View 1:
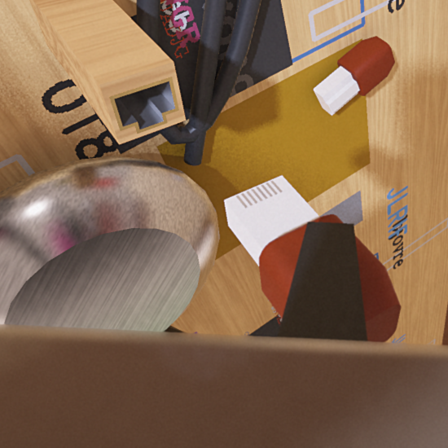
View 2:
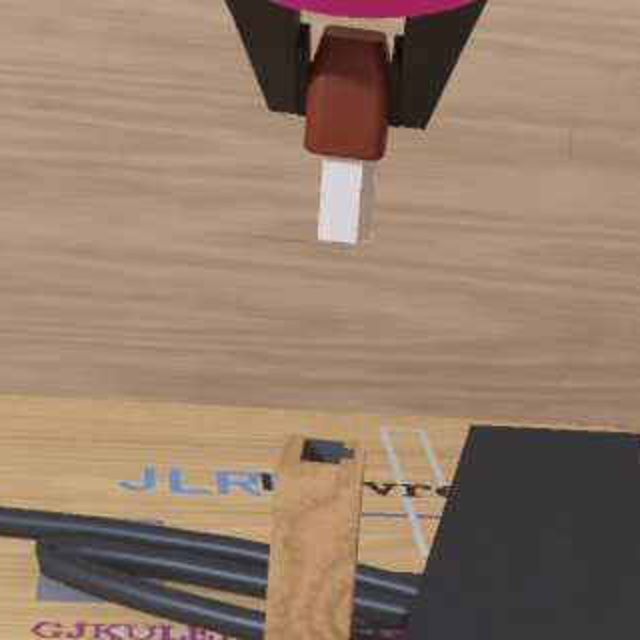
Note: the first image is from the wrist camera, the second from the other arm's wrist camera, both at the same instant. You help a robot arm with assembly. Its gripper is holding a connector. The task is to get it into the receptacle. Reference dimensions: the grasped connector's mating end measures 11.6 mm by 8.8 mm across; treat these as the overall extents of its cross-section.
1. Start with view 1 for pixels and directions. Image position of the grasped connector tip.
(254, 199)
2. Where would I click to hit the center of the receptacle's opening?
(145, 103)
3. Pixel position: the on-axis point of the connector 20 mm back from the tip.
(315, 272)
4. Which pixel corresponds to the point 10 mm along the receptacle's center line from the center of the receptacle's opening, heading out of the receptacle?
(165, 127)
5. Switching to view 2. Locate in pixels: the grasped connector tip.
(338, 234)
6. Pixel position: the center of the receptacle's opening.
(322, 451)
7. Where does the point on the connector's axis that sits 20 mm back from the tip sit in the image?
(347, 119)
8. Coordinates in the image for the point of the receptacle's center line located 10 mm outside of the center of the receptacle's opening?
(326, 399)
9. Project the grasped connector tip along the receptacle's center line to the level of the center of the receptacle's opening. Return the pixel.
(323, 443)
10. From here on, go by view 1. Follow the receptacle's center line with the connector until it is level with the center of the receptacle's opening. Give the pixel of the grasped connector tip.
(163, 97)
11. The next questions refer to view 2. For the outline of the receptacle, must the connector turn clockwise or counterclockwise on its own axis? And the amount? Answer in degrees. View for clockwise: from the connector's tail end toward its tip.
0.0 degrees
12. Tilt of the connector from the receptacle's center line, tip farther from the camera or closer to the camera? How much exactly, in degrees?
1.6 degrees farther
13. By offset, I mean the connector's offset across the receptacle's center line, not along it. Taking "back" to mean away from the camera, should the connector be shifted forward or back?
forward
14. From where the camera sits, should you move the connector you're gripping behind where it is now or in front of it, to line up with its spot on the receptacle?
In front
